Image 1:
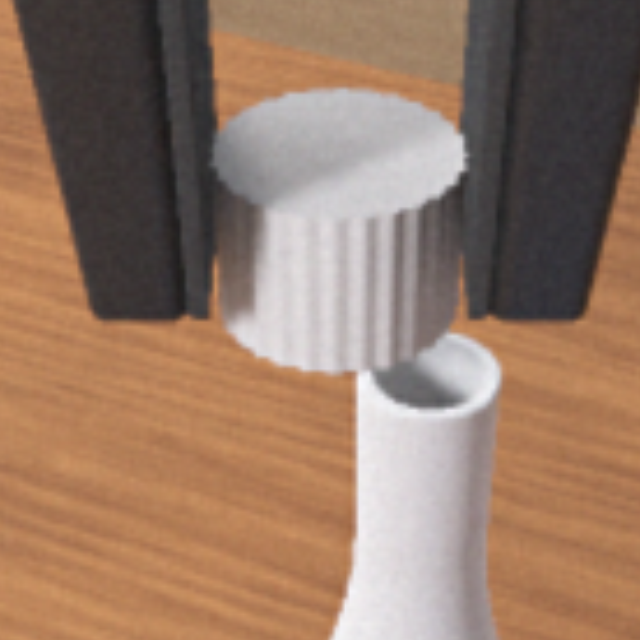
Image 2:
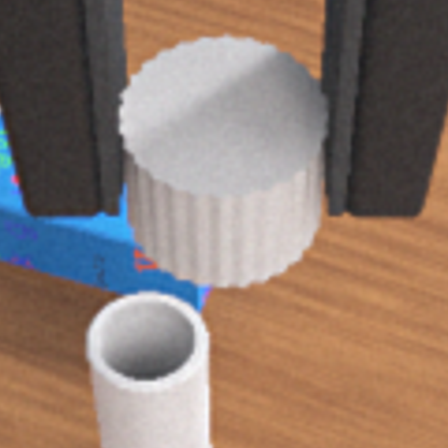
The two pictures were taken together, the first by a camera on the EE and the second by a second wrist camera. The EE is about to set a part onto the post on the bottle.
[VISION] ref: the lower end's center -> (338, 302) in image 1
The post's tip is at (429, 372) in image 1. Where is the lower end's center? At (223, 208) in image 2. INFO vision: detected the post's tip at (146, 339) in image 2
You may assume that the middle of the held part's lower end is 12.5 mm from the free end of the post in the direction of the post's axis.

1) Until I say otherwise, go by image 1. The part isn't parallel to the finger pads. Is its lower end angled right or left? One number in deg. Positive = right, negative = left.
0
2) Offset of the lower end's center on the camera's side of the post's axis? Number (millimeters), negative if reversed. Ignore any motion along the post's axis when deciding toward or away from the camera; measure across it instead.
+7.2
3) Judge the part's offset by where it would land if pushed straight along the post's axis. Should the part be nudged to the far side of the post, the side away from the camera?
Yes
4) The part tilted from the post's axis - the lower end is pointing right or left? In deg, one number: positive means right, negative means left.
0
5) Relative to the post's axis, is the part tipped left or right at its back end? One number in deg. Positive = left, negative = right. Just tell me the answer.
0
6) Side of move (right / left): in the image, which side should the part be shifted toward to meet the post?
Right
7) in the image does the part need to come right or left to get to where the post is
right
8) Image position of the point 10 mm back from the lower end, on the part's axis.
(338, 190)
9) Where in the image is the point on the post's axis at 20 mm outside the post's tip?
(440, 172)
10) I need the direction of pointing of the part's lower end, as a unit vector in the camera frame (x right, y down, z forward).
[0.00, 0.68, 0.73]
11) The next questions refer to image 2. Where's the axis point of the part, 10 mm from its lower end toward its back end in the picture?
(223, 139)
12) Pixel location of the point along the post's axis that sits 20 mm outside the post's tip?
(136, 211)
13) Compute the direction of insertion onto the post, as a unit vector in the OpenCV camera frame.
[0.00, 0.48, 0.88]
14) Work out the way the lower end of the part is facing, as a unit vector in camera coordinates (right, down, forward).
[0.00, 0.44, 0.90]
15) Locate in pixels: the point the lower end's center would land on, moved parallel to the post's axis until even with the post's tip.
(223, 287)
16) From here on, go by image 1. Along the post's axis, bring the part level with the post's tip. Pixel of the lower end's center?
(338, 422)
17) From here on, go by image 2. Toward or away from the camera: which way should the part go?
Toward the camera
